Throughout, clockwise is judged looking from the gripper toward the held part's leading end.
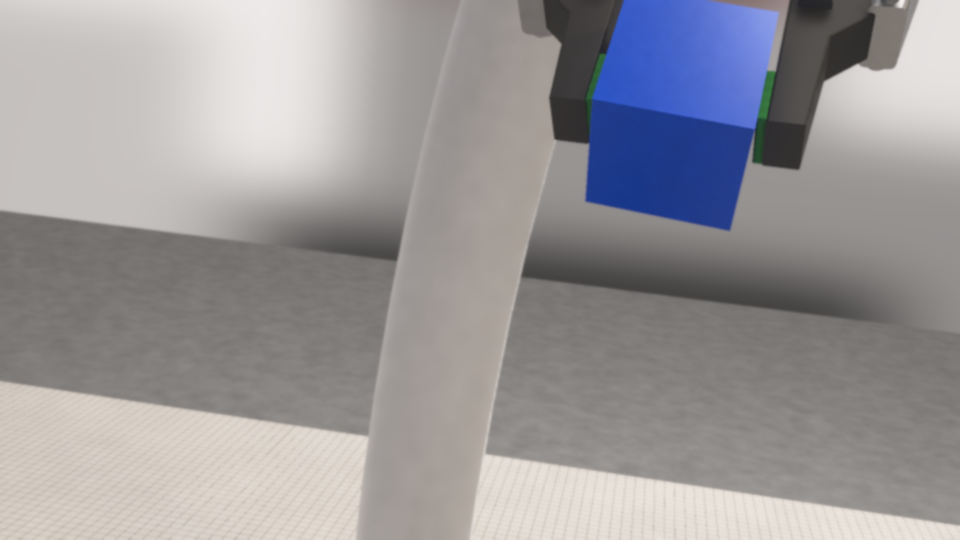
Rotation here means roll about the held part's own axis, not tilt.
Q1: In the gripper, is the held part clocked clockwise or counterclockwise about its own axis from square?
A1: counterclockwise
